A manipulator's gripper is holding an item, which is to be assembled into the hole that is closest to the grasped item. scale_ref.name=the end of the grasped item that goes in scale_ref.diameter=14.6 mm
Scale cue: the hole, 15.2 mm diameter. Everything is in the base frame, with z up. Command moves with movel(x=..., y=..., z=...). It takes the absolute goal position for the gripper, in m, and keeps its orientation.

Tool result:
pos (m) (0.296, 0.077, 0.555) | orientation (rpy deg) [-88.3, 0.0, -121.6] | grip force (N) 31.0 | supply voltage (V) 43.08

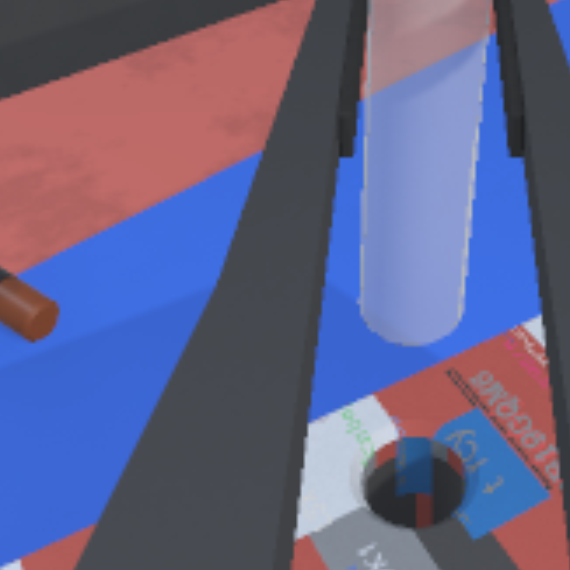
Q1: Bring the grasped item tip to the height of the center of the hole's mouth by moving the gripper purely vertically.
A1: movel(x=0.296, y=0.077, z=0.534)
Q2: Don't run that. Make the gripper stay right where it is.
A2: movel(x=0.296, y=0.077, z=0.555)
